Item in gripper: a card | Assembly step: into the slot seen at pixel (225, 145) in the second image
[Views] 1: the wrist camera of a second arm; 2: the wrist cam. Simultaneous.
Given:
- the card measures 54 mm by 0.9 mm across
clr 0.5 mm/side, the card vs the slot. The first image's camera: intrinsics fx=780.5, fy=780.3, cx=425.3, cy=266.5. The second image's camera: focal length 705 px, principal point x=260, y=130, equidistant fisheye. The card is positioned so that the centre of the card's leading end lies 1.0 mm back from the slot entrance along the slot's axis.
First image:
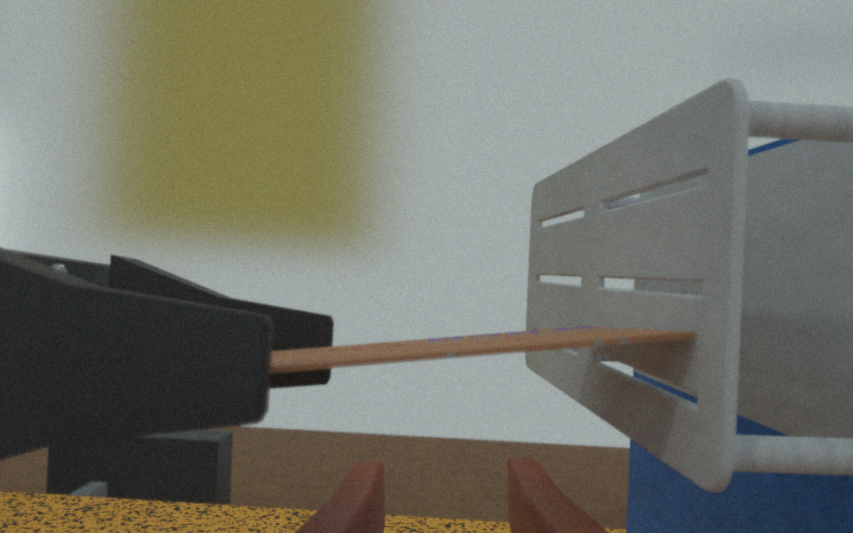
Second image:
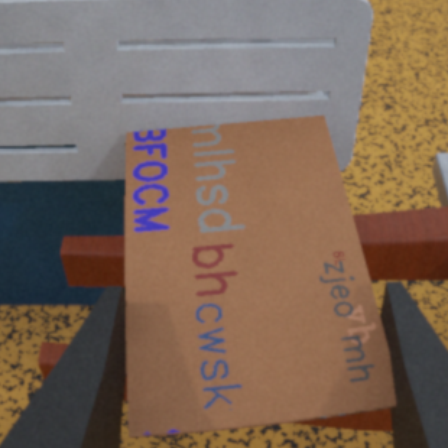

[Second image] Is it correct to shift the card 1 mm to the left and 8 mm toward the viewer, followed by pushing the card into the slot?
No. That move goes the wrong way. Swing the card's back end 6.8 deg toward the viewer, pivoting on its tip. Roll it 3.3 deg clockwise, as seen from its back end. Shift the card 1 mm to the left and 8 mm away from the viewer. Then guide it straight in.
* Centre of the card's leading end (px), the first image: x=631, y=330
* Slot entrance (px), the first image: x=635, y=375
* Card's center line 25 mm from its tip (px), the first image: x=494, y=341
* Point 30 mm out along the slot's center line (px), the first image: x=468, y=368
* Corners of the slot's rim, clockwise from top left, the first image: x=594, y=353, x=695, y=394, x=694, y=407, x=594, y=362
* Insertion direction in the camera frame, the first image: [1.00, 0.04, 0.05]
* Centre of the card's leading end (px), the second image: x=225, y=124
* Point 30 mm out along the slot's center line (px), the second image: x=232, y=219
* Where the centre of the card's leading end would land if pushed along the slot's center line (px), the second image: x=225, y=122
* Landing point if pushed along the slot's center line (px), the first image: x=636, y=330
